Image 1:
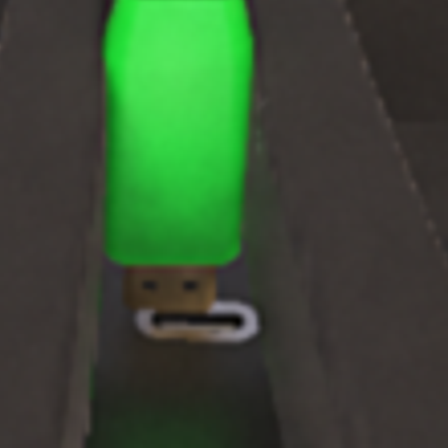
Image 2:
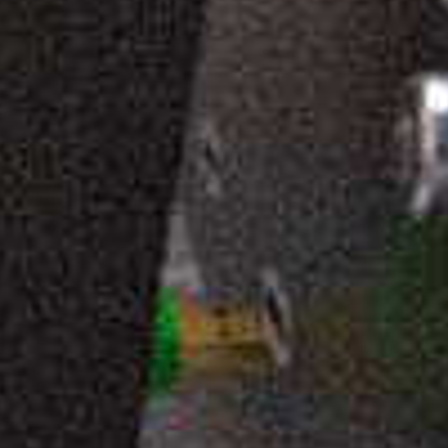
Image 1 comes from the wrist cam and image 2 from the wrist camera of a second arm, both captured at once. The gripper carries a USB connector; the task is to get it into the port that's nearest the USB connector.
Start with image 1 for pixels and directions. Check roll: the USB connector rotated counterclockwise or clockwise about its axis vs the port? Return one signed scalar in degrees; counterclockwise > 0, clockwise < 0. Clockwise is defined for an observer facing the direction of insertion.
+2
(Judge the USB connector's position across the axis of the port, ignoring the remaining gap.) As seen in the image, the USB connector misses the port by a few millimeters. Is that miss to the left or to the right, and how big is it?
To the left, 3 mm
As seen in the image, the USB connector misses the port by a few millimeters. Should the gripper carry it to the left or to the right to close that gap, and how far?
To the right, 3 mm
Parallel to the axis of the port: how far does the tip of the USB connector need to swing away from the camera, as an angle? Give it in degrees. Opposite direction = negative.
-4
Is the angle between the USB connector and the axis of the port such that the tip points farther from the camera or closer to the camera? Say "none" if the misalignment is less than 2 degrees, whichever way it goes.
Farther
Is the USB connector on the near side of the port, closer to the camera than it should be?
No
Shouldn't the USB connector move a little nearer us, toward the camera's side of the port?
Yes
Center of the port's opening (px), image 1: (197, 320)
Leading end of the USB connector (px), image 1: (168, 303)
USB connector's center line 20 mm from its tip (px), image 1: (175, 129)
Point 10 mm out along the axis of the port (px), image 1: (200, 232)
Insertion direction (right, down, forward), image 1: [0.02, 0.85, 0.52]
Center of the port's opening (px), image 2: (275, 316)
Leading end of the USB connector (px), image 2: (264, 341)
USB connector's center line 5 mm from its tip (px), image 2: (196, 338)
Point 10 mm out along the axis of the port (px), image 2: (142, 318)
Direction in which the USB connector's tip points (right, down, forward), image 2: [0.99, 0.06, 0.12]
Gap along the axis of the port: 0.1 cm
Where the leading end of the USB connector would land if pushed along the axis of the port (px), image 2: (281, 341)
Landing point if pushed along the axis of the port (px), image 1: (168, 314)
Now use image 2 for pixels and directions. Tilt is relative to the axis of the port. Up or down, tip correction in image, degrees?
Up 4°
